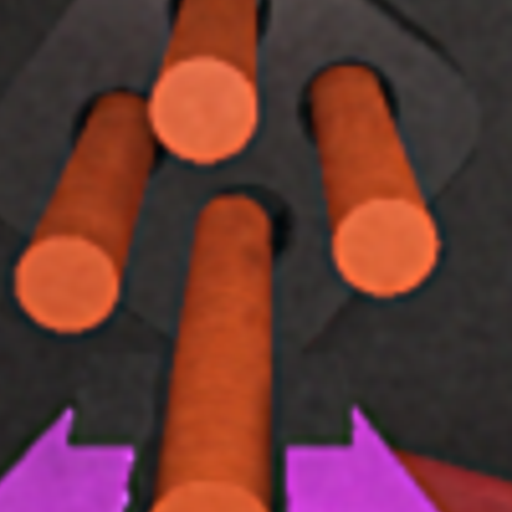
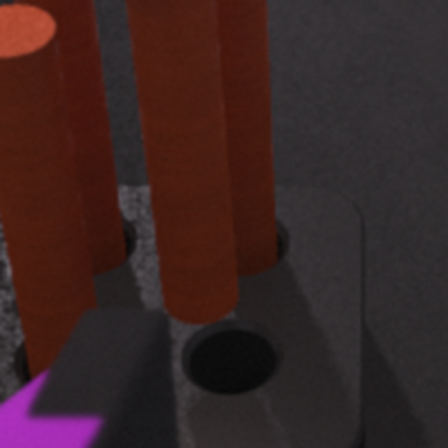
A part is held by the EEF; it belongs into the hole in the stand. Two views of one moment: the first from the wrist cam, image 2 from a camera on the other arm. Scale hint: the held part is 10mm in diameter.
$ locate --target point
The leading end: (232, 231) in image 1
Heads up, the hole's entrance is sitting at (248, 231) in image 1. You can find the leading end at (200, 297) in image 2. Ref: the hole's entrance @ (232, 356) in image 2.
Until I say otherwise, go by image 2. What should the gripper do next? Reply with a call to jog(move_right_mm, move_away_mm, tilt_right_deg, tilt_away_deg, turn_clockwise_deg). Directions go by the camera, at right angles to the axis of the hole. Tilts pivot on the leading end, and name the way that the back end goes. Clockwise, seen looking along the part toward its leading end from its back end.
jog(3.6, -2.0, 1, 0, 0)
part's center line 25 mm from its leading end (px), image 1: (227, 301)
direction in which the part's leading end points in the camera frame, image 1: [0.01, -0.31, 0.95]
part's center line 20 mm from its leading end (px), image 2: (189, 187)
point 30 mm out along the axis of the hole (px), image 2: (220, 195)
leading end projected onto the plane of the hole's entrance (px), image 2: (205, 348)
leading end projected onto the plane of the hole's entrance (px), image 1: (233, 207)
